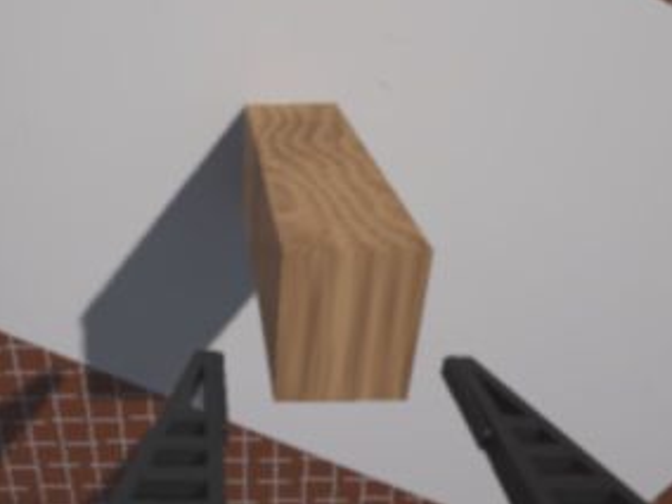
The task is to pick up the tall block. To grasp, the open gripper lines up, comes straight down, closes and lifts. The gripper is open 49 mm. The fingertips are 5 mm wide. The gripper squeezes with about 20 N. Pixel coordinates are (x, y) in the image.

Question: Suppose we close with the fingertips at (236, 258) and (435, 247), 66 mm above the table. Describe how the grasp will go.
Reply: It's held firmly, and lifts cleanly.
